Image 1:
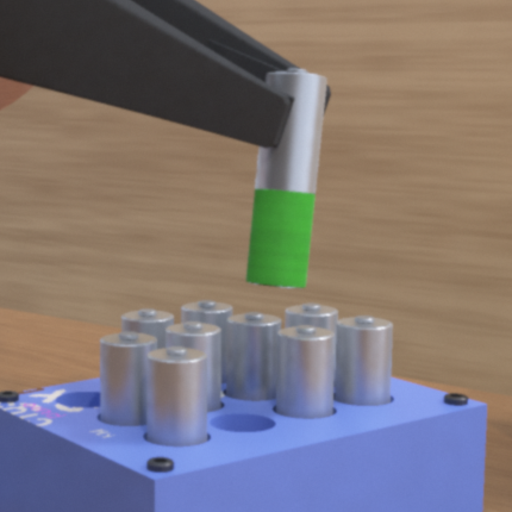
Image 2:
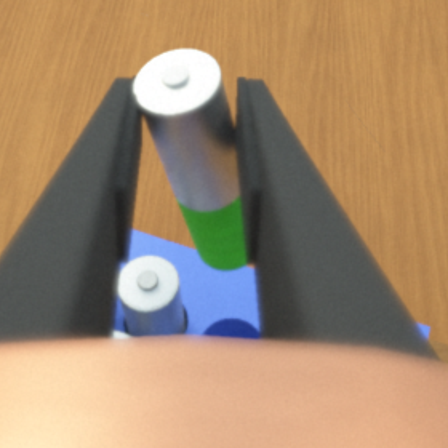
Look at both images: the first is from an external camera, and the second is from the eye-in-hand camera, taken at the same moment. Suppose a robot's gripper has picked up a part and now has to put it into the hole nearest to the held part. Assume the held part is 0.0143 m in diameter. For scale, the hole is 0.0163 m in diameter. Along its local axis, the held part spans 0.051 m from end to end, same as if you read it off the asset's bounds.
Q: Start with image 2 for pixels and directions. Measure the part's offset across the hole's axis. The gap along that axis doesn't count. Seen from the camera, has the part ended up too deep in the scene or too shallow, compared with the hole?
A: Too deep
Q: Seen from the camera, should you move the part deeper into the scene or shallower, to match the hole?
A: Shallower
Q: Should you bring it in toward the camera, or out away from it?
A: In toward the camera
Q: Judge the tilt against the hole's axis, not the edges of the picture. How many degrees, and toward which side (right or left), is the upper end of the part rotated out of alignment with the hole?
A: 9.3° to the left
